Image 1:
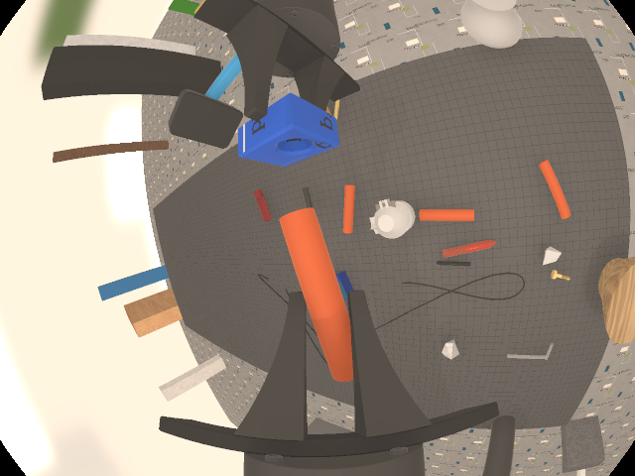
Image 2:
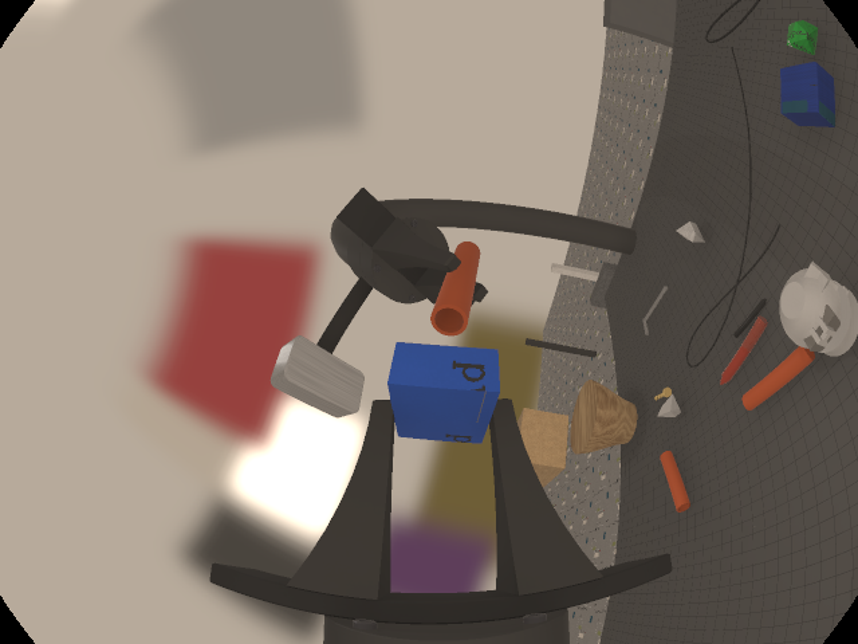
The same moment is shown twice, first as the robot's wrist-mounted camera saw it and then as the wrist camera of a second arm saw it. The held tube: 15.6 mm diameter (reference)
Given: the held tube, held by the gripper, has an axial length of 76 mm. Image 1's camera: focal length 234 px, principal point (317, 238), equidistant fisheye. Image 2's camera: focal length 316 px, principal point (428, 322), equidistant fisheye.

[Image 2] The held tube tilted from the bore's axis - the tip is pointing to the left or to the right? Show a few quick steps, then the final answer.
Tip at (449, 320)
50 mm back along its center line: (463, 270)
If it were straight, that would be at (453, 253)
The difference has a component of 10.5 px to the right
At about 1.86 px/mm, that's 10.5 / 1.86 = 5.6 mm
Its tail end leans asin(5.6 / 50) = 6° that way, so its tip points to the left
Answer: Left
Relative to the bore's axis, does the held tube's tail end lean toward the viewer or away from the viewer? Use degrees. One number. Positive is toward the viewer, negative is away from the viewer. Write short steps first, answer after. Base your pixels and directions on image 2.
Tip at (449, 320)
50 mm back along its center line: (463, 270)
If it were straight, that would be at (453, 253)
The difference has a component of 14.5 px away from the viewer
At about 1.52 px/mm, that's 14.5 / 1.52 = 9.5 mm
Its tail end leans asin(9.5 / 50) = 11° that way, so its tip points toward the viewer
Answer: -11
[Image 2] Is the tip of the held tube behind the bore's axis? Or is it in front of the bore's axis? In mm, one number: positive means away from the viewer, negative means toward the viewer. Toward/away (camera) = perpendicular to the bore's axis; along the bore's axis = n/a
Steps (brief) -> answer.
Image 2: tip at (449, 320), bore at (442, 385)
Image 1: tip at (296, 214), bore at (295, 147)
Let g be the gap along the axis, d the offset away from image 2's camera, and s the offset to the right in image 2
s ≈ 0.3 mm
In image 2 it looks 26.4 mm out along the axis: 0.84 g - 0.54 d = 26.4
In image 1 it looks -1.7 mm across the axis (right is positive): 0.73 d + 0.69 s = -1.7
Solving: g = 29.7 mm, d = -2.6 mm
Answer: -2.6
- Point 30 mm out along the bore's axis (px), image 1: (300, 214)
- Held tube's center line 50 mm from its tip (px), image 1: (332, 324)
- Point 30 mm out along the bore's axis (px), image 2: (447, 324)
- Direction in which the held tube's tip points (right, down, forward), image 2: [-0.21, 0.55, -0.81]
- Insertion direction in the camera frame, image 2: [-0.10, 0.71, -0.69]
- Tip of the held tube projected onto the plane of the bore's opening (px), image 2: (444, 381)
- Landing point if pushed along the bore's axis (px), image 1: (291, 149)
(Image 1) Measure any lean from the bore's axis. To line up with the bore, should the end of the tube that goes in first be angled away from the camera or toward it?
toward
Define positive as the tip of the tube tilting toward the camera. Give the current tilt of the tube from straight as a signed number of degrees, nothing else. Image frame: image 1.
-3
